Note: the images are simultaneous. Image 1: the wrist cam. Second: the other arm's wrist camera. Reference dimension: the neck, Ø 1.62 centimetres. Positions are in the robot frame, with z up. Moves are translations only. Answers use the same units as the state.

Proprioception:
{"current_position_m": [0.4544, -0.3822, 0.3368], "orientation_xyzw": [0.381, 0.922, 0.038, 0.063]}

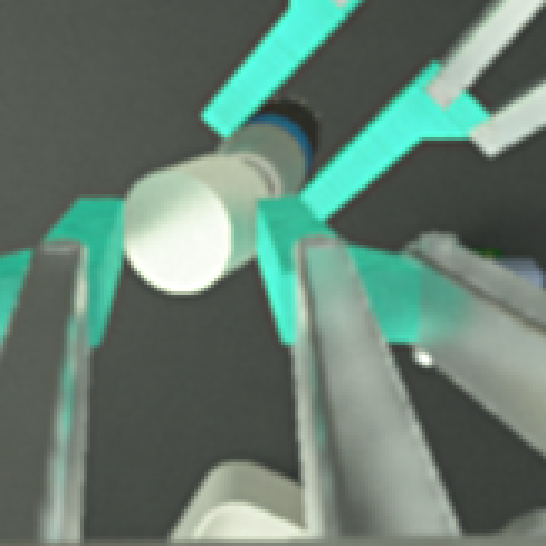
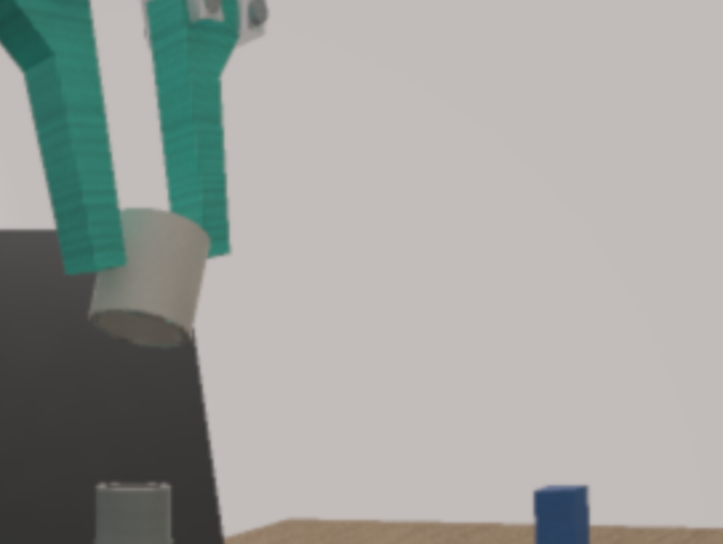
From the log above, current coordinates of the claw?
[0.4544, -0.3822, 0.3368]

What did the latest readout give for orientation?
[0.381, 0.922, 0.038, 0.063]

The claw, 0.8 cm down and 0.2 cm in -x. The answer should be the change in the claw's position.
[-0.0020, 0.0000, -0.0080]
